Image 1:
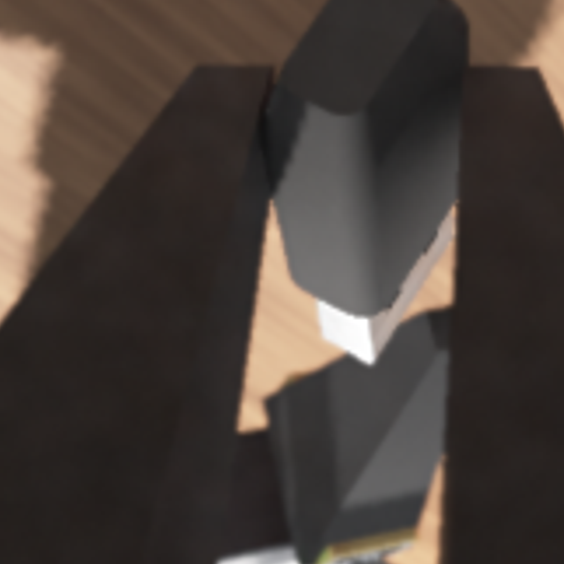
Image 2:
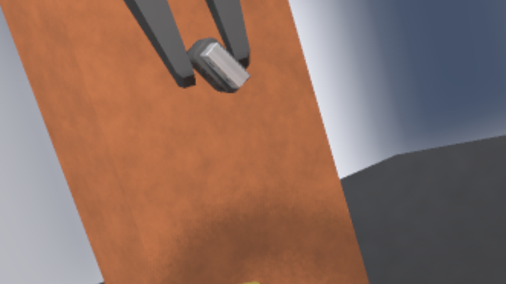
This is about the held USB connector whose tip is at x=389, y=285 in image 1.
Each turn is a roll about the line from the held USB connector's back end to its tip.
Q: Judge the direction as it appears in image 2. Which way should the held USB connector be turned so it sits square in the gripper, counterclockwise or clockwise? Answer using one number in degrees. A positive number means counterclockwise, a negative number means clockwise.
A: -29

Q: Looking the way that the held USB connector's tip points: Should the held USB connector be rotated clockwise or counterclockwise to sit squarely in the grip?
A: counterclockwise

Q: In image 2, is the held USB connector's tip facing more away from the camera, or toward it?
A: toward
